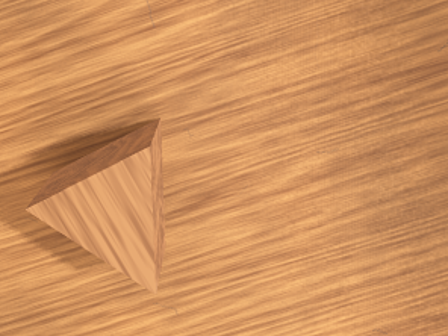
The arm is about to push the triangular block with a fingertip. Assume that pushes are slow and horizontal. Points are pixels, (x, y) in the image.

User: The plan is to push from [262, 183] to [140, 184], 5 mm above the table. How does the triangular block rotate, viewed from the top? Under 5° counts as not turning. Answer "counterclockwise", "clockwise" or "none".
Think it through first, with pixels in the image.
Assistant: In the image, it goes mostly left.
The center of mass is at [119, 198]. Projected to the push's height, it's at [125, 184].
The push's line passes through the center of mass.
Pushing left, through the center of mass, slides it with almost no turn.
Answer: none
